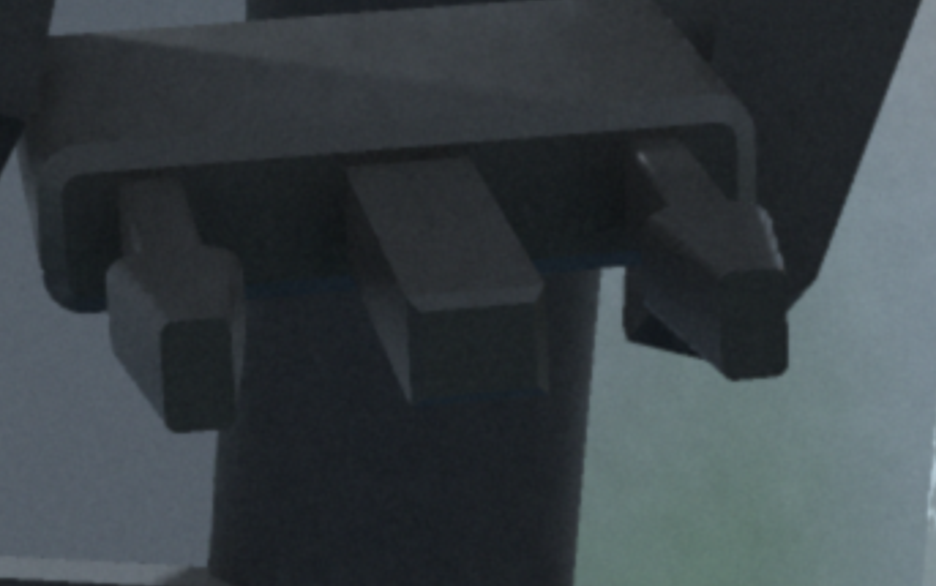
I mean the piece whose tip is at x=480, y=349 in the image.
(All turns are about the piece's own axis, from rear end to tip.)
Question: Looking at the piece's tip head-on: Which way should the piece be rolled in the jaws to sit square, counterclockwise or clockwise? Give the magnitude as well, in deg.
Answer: 19° clockwise
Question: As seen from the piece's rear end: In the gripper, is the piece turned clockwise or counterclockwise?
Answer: clockwise
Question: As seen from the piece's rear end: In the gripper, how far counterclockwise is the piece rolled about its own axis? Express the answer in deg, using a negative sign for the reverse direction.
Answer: -19
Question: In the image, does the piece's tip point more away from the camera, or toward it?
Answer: toward
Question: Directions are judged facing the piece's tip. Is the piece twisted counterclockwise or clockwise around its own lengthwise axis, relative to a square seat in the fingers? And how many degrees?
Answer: 19° counterclockwise
